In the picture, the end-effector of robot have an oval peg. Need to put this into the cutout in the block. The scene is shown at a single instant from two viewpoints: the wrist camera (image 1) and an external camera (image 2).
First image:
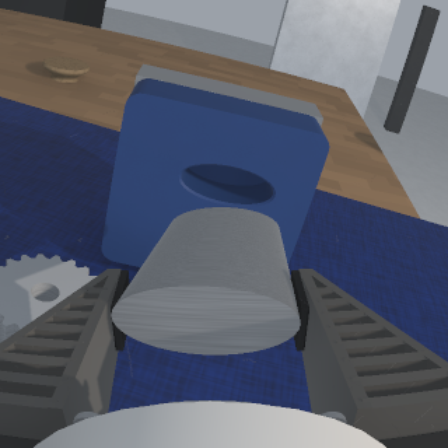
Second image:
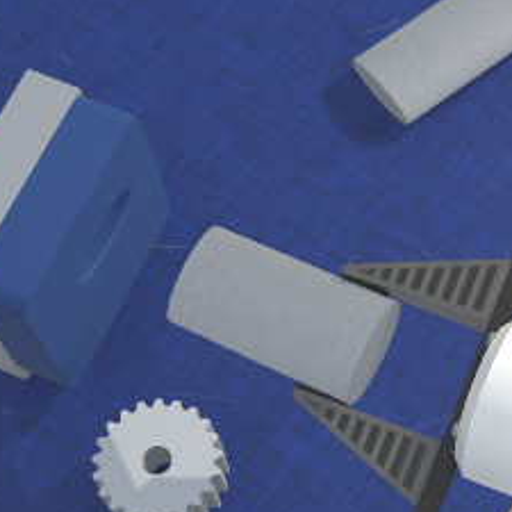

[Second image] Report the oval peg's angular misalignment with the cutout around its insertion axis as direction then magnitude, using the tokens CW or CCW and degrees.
CCW 13
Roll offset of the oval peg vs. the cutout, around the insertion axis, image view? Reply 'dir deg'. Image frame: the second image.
ccw 13
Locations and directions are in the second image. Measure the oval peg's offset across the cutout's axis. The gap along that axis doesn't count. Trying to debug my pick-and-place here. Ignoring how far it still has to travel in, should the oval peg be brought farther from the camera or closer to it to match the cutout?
Farther
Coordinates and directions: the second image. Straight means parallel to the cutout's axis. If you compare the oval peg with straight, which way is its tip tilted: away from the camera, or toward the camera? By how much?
Away from the camera, 18 degrees
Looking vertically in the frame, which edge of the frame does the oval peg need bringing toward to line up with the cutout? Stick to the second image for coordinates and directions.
The top edge
